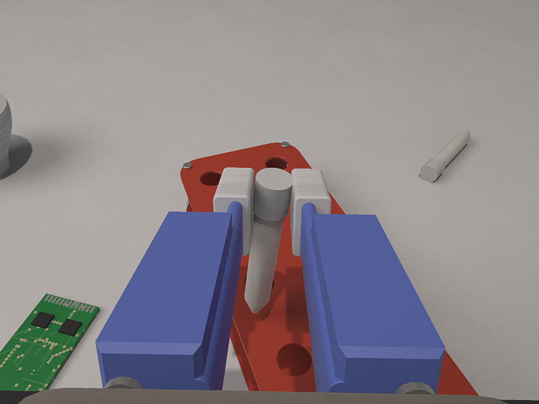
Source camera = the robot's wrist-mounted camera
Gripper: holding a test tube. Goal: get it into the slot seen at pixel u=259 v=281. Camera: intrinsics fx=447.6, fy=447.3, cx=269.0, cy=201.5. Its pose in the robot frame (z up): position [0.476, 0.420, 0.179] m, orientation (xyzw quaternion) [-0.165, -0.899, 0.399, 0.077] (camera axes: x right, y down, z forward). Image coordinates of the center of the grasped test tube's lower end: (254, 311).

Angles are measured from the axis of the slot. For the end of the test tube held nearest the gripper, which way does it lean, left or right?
right

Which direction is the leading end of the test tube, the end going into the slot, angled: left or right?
left

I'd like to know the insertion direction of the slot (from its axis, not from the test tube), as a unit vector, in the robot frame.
[0.00, 0.00, -1.00]

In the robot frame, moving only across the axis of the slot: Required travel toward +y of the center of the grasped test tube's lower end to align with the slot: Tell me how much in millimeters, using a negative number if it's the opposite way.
-15.8

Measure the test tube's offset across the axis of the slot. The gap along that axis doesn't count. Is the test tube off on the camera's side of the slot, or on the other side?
the camera's side

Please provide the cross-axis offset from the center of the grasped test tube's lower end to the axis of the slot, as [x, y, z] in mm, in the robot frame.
[-7.7, -15.8, 0.0]

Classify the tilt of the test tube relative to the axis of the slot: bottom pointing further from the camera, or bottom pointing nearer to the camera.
nearer
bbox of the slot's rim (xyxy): [244, 270, 274, 294]
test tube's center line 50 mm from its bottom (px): (270, 210)
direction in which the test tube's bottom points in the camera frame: [-0.11, 0.78, 0.62]
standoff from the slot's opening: 4.8 mm
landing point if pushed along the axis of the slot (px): (255, 318)
